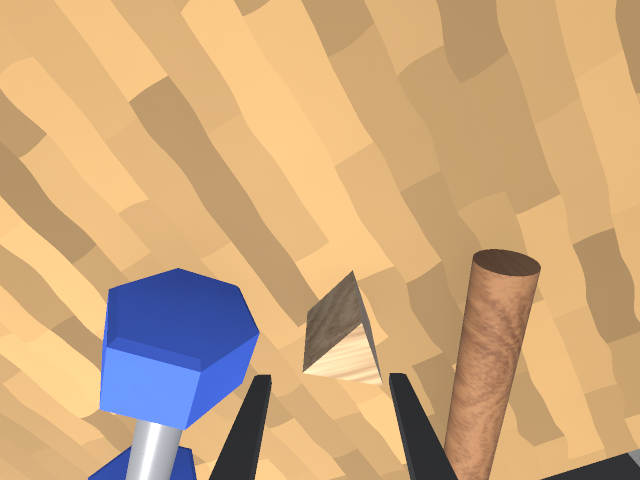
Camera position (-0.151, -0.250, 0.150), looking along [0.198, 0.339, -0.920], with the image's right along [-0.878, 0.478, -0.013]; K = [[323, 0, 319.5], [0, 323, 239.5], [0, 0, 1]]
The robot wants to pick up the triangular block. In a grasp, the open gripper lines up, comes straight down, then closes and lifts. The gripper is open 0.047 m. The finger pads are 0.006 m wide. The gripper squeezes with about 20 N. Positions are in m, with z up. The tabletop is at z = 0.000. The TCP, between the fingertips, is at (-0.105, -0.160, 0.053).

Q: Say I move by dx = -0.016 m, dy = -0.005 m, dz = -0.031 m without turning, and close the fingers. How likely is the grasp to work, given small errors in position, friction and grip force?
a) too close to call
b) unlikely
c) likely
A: a

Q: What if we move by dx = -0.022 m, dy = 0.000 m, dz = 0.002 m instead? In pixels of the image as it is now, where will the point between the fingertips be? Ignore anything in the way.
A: (381, 362)

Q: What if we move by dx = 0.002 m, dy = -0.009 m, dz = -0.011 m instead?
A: (316, 345)
